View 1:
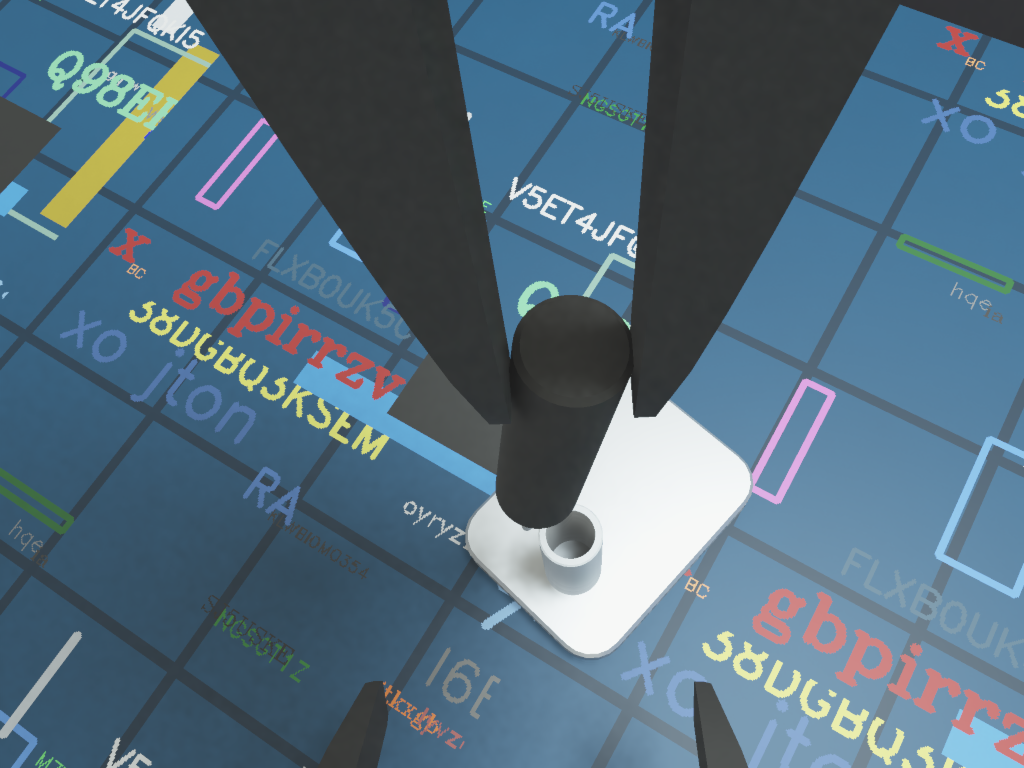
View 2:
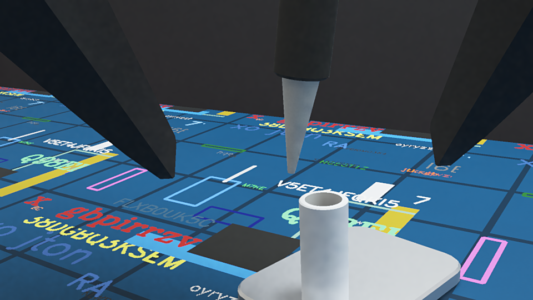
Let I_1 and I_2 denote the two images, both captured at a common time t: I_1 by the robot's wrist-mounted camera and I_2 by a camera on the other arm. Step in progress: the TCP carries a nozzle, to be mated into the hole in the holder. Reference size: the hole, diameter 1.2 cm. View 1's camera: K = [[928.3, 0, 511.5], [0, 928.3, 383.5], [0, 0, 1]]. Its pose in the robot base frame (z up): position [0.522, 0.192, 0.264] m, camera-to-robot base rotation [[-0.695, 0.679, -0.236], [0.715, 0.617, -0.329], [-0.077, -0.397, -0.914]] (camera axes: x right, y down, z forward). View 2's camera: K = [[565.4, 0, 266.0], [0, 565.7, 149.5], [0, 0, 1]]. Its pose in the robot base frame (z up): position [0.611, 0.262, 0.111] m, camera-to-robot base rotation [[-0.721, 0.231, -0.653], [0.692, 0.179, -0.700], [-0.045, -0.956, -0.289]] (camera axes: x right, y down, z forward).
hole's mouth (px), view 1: (570, 534)
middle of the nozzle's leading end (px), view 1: (526, 526)
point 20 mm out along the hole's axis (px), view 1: (568, 511)
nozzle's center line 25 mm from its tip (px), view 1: (534, 496)
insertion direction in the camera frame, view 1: [0.08, 0.40, 0.91]
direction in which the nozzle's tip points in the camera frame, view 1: [-0.05, 0.39, 0.92]
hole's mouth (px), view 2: (323, 199)
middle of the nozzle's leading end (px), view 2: (291, 172)
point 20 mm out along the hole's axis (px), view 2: (322, 138)
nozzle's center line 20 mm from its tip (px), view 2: (297, 110)
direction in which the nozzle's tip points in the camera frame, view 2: [-0.08, 0.95, 0.30]
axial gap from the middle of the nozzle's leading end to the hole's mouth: 9.4 mm
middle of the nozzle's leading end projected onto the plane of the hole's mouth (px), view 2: (292, 200)
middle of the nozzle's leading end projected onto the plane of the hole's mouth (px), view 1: (529, 536)

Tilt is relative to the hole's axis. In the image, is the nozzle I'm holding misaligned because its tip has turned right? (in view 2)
No

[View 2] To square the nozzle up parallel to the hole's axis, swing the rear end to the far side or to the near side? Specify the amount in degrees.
1° to the far side
